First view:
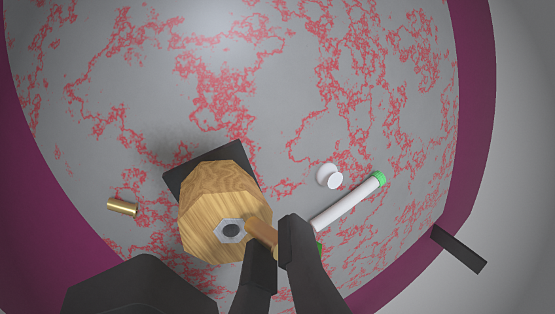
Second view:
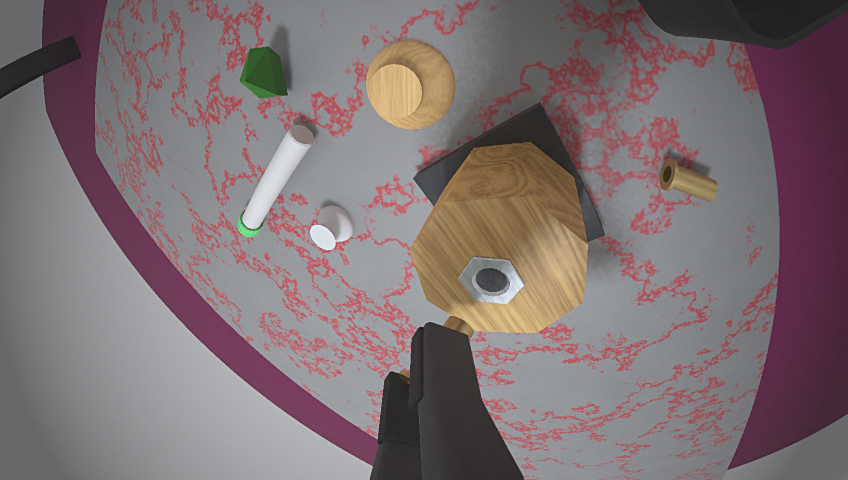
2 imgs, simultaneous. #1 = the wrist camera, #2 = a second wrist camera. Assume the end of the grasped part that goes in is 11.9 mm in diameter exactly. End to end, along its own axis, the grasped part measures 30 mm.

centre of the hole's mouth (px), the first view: (231, 231)
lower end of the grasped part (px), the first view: (252, 224)
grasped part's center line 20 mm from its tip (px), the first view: (272, 239)
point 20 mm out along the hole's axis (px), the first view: (237, 252)
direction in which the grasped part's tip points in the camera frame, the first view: [-0.66, -0.20, 0.72]
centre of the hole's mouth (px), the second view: (490, 282)
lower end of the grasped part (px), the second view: (461, 325)
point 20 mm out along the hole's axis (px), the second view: (481, 323)
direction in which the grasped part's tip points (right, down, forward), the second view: [0.58, -0.64, 0.51]
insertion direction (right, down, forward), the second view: [0.31, -0.58, 0.76]
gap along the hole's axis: 11 mm
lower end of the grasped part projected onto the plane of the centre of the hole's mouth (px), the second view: (467, 305)
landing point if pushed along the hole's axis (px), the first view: (247, 214)
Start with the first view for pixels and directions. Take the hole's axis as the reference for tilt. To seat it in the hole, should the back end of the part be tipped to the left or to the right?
left
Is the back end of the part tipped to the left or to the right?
right
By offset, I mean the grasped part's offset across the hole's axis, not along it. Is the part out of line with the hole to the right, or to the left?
right
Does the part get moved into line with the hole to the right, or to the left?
left
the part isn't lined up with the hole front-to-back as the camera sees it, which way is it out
forward, toward the camera
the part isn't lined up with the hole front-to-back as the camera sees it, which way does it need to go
back, away from the camera
